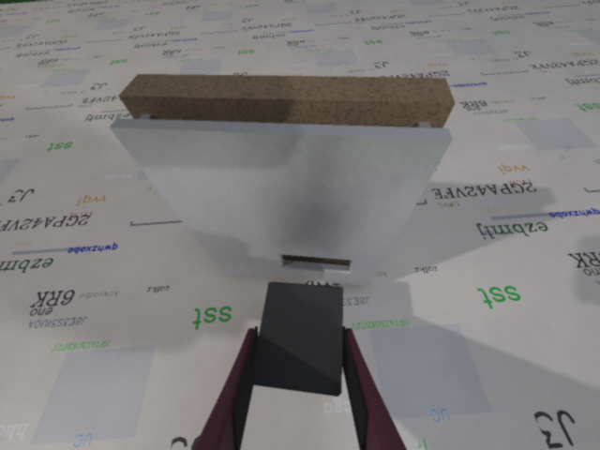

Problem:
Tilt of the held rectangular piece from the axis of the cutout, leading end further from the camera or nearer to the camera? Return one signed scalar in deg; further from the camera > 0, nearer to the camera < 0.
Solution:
0

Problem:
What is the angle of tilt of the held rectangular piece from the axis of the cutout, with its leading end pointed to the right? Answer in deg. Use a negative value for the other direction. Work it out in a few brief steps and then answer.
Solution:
Leading end at [306, 288]
30 mm back along its center line: [299, 357]
If it were straight, that would be at [299, 357]
The difference has a component of 0.0 px to the left
At about 2.36 px/mm, that's 0.0 / 2.36 = 0.0 mm
Its back end leans asin(0.0 / 30) = 0° that way
So: 0

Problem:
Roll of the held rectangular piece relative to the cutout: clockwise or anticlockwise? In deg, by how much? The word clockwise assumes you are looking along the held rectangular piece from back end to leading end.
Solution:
3° anticlockwise

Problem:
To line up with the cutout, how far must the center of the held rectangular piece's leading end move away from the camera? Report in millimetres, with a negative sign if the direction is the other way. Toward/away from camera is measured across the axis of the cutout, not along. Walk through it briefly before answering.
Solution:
Leading end at [306, 288], cutout at [315, 264]
Gap along the axis ≈ 12.6 mm
Pushed straight in, it lands at [308, 264]
Its miss has a component of 0.9 px further from the camera
Scale that way ≈ 0.8 px/mm
Offset = 0.9 / 0.8 = 1.1 mm
So: -1.1

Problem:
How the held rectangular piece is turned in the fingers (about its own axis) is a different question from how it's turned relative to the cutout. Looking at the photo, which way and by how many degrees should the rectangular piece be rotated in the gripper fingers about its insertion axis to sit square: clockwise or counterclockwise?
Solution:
clockwise, 5°

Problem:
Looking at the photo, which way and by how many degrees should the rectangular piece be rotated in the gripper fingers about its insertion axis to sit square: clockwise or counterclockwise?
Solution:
clockwise, 5°

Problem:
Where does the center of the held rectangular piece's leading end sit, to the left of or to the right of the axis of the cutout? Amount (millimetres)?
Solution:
3.4 mm left

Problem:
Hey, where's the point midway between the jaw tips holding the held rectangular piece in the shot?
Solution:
[300, 342]

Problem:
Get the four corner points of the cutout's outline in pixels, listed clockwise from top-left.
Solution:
[279, 255], [352, 261], [348, 272], [282, 267]

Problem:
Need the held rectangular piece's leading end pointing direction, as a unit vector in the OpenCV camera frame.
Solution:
[0.11, -0.83, 0.54]

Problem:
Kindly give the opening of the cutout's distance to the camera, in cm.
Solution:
13.0 cm

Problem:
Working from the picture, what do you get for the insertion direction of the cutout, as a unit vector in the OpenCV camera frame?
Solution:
[0.11, -0.84, 0.54]
